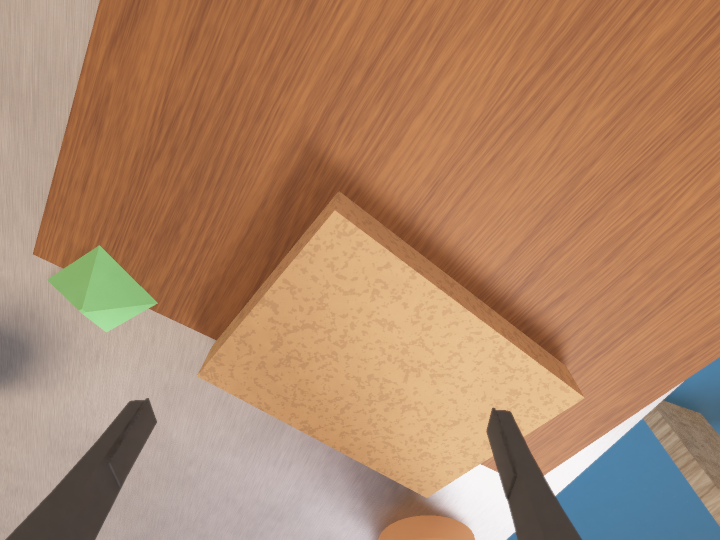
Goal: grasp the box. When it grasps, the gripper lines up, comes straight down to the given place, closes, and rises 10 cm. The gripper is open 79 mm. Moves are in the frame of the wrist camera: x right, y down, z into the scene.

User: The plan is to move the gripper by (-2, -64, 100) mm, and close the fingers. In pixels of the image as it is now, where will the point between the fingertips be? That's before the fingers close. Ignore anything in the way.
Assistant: (335, 208)

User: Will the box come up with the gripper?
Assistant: No.

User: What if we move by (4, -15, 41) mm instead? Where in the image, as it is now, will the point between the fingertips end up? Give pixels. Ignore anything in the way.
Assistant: (344, 327)

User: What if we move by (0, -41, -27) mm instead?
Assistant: (304, 228)

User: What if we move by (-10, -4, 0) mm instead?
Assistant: (275, 397)

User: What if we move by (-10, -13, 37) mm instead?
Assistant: (299, 333)
